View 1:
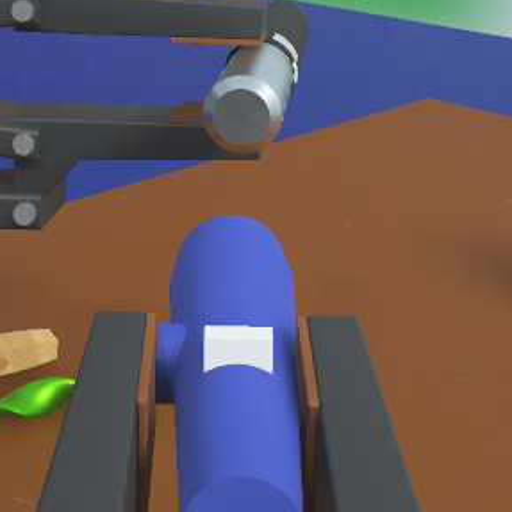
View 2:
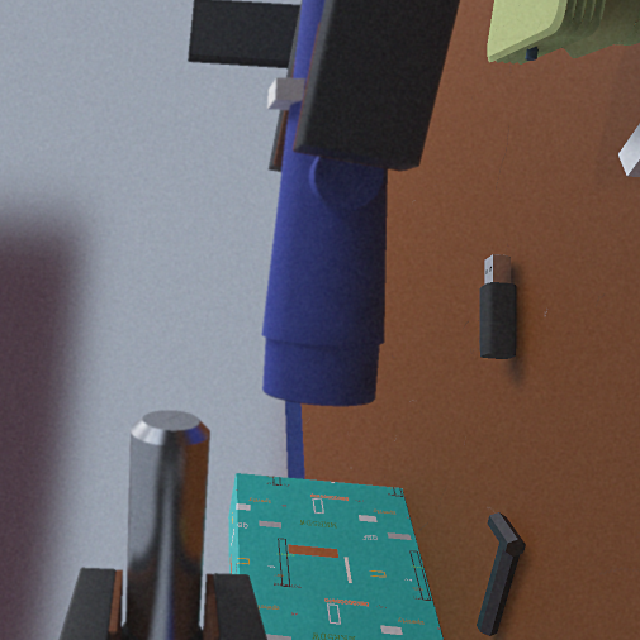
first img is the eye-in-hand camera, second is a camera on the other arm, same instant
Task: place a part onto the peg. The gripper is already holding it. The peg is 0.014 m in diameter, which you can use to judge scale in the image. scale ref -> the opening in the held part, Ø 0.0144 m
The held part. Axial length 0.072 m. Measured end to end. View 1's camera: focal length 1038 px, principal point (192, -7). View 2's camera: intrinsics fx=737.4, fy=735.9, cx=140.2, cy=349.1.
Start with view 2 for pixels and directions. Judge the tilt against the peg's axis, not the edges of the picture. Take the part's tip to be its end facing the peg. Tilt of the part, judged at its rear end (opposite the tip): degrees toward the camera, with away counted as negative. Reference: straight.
-7°

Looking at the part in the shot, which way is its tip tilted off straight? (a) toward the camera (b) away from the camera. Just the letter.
a

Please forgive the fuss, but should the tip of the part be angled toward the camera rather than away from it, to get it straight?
No

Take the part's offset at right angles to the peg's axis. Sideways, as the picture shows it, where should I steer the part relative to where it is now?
Further left
